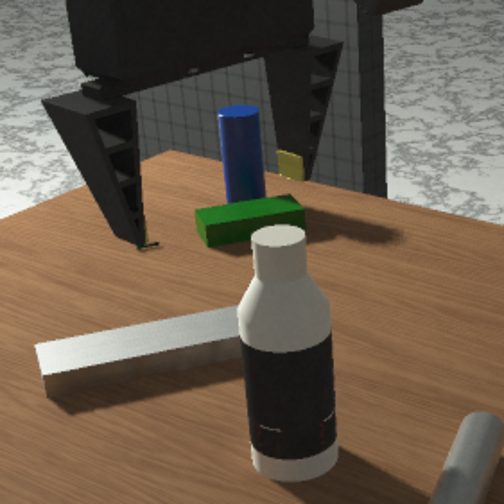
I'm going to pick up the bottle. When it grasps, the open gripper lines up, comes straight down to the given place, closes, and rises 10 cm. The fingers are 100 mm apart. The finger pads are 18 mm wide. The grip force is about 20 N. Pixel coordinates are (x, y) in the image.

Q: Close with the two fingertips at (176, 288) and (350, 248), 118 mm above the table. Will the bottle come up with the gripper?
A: Yes.
